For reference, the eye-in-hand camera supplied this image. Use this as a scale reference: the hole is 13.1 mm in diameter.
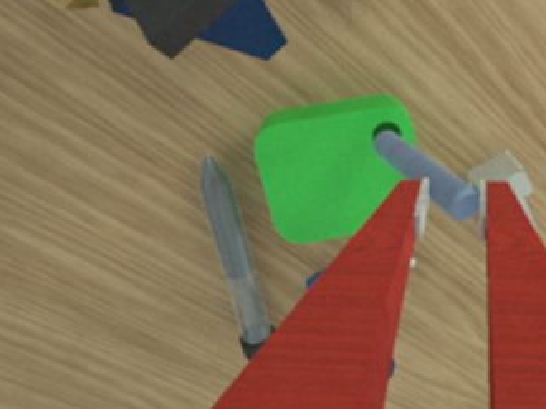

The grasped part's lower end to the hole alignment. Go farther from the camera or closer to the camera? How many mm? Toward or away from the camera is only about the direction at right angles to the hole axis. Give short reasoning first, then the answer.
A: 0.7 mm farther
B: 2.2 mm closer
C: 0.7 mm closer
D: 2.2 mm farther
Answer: Leading end at [384, 143], hole at [387, 135]
Gap along the axis ≈ 12.6 mm
Pushed straight in, it lands at [380, 132]
Its miss has a component of 4.7 px closer to the camera
Scale that way ≈ 2.13 px/mm
Offset = 4.7 / 2.13 = 2.2 mm
So: D

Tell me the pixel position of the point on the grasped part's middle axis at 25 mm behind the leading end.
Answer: [412, 164]

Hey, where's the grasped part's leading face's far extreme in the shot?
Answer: [387, 152]

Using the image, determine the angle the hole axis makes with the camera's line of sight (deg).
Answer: 22

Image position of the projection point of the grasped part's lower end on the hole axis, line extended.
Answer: [390, 146]

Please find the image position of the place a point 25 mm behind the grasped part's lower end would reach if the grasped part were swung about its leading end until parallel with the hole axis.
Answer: [392, 167]

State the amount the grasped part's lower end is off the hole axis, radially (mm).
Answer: 3.0
